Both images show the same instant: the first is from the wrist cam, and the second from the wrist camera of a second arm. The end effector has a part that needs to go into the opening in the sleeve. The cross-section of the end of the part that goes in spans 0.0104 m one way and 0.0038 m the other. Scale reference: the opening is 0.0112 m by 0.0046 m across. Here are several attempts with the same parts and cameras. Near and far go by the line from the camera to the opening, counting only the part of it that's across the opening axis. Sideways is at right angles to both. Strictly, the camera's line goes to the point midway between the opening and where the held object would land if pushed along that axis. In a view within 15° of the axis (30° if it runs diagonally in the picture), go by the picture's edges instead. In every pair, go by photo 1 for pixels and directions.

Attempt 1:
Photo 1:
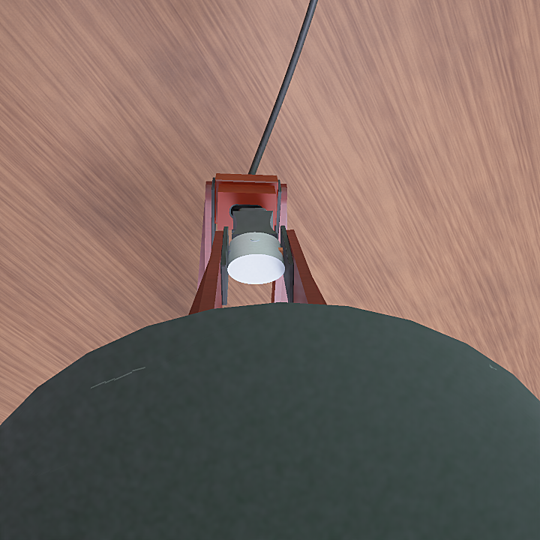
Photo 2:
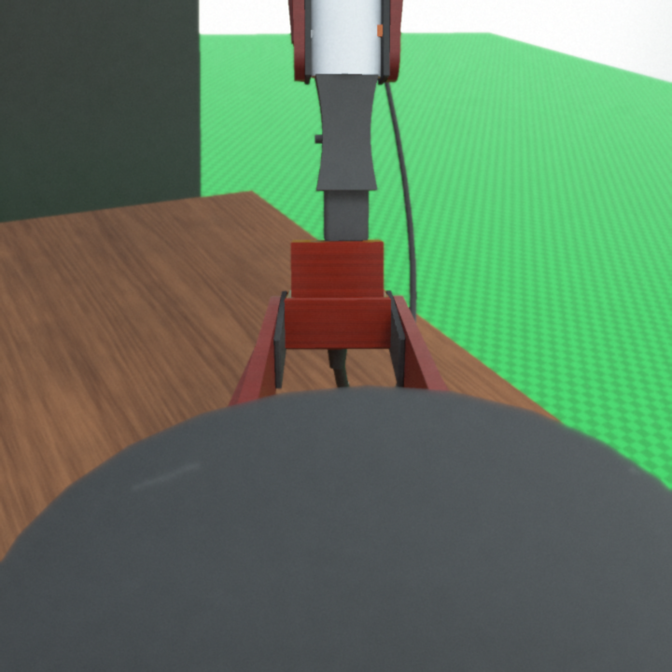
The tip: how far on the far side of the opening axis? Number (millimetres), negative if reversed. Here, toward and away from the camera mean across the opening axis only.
0

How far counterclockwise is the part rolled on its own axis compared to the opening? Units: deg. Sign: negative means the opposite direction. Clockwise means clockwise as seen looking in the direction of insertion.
3

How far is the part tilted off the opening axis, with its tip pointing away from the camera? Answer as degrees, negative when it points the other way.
0
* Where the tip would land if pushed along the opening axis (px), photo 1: (252, 212)
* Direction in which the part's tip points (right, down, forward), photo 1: [-0.05, -0.37, 0.93]

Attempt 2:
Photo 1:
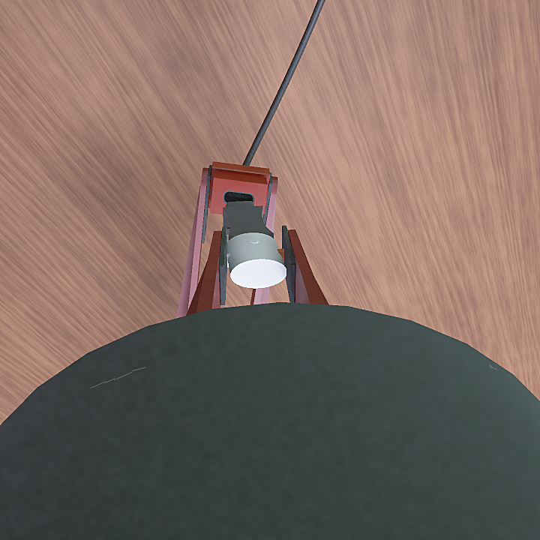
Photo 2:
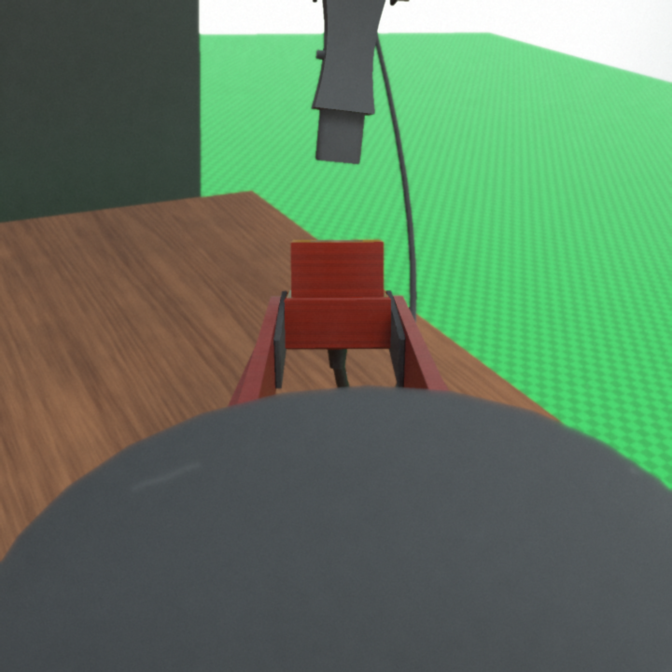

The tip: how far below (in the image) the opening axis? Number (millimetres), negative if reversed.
-2

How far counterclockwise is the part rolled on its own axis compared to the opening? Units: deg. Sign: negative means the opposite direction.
8

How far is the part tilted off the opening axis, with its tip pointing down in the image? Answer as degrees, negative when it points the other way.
-4
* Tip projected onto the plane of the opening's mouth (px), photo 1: (239, 193)
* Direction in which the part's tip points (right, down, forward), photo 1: [-0.14, -0.44, 0.89]

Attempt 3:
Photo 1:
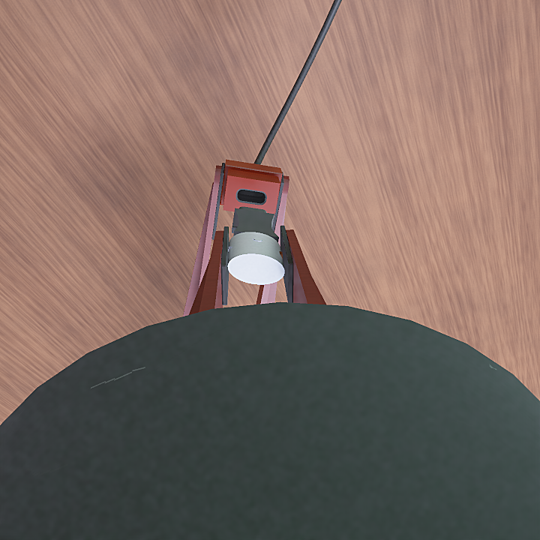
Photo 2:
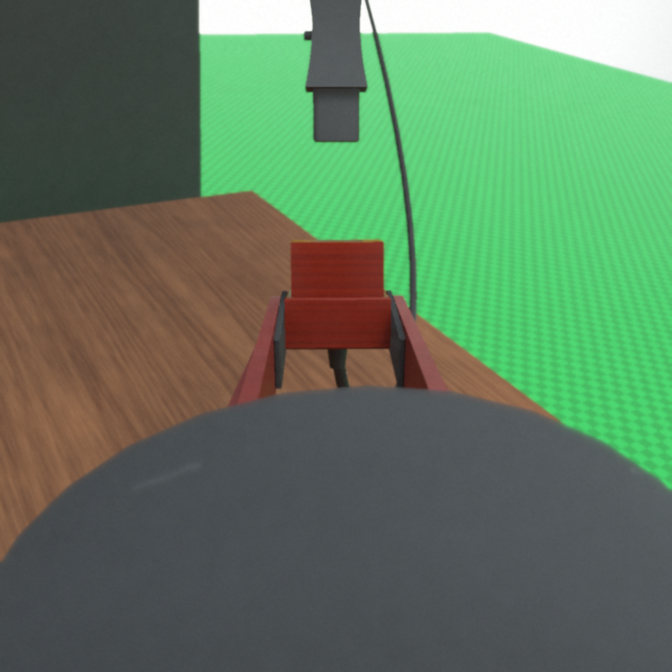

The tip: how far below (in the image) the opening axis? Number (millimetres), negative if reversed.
0

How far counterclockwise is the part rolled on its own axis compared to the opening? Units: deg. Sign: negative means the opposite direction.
0

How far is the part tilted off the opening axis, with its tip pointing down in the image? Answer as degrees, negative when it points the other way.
0
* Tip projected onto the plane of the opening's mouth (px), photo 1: (251, 196)
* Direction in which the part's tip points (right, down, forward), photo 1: [-0.05, -0.37, 0.93]

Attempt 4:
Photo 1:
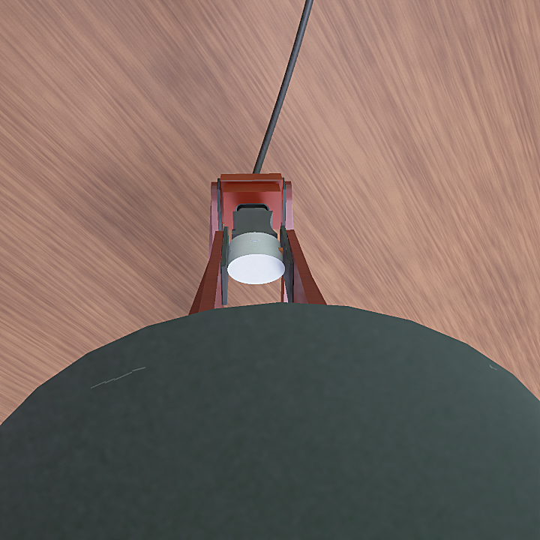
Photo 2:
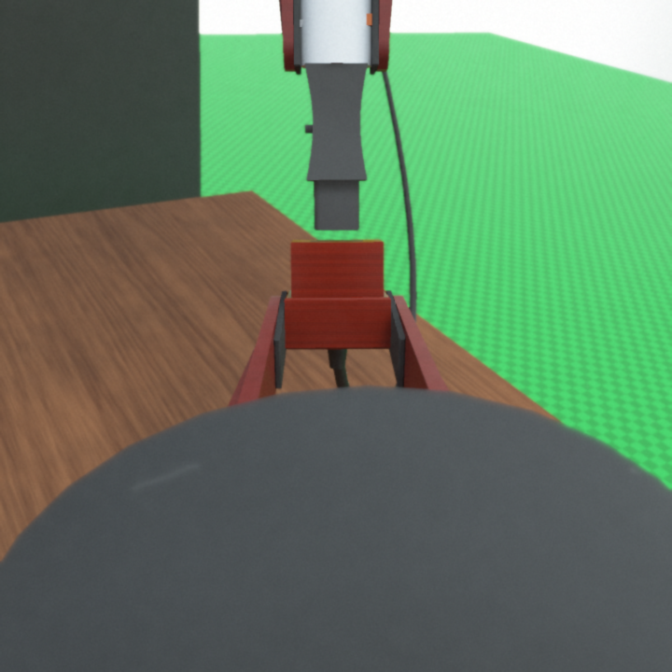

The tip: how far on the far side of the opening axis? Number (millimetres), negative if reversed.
0

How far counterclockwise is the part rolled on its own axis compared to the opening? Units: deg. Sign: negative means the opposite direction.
0

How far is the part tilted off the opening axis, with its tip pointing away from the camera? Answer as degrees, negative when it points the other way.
0
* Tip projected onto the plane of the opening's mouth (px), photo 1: (252, 210)
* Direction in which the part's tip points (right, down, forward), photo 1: [-0.05, -0.37, 0.93]

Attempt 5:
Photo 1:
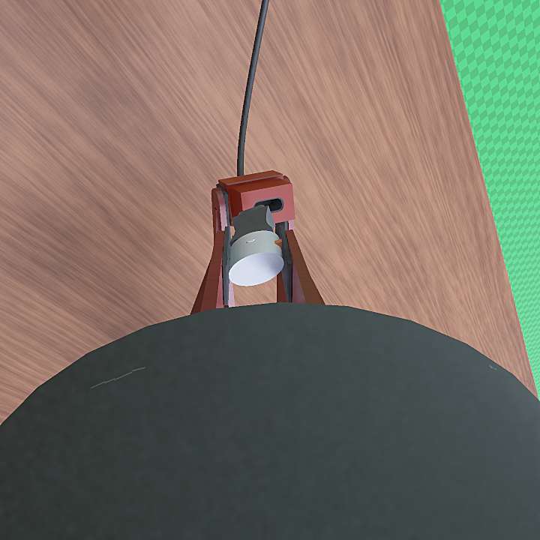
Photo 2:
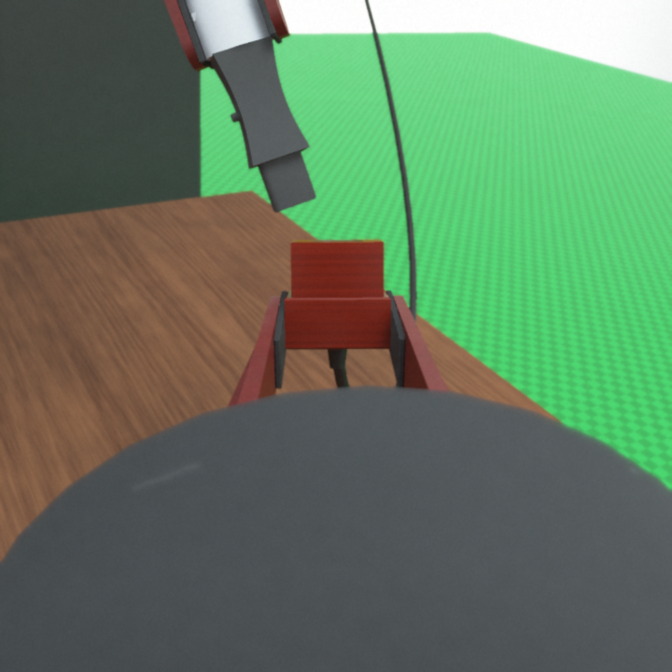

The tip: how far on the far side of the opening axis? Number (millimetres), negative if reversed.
-8

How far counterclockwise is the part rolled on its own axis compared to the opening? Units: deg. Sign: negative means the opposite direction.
13

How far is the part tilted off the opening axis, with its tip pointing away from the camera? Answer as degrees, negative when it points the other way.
14
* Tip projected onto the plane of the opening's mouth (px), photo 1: (245, 208)
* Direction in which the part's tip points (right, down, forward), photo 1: [-0.05, -0.37, 0.93]
